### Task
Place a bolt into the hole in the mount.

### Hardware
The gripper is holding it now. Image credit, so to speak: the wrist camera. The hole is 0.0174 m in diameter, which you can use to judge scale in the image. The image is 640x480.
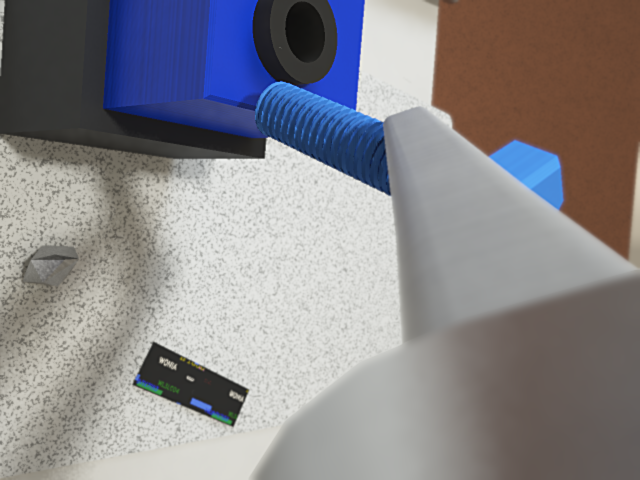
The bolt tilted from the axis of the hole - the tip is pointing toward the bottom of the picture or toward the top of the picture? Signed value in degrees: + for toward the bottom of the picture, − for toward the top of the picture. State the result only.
-19.6
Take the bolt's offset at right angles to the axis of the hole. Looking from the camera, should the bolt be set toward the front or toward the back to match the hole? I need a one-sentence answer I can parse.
It should be set toward the back.
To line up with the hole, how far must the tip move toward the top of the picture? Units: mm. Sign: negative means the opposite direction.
19.7
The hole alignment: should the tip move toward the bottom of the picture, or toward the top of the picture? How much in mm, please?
up, 19.7 mm
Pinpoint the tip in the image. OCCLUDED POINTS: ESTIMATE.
x=274, y=108
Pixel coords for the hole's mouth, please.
x=305, y=32
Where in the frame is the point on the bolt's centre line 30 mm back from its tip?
x=355, y=144
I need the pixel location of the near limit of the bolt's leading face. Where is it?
x=255, y=111
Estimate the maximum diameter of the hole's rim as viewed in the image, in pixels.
62 px
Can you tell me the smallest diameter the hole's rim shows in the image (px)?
39 px
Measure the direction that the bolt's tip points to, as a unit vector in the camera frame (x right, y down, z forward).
[-0.71, -0.42, 0.57]
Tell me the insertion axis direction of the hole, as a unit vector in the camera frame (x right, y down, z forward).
[-0.75, -0.09, 0.65]
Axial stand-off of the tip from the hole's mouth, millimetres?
2.6 mm
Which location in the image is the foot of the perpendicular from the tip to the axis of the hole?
x=312, y=31
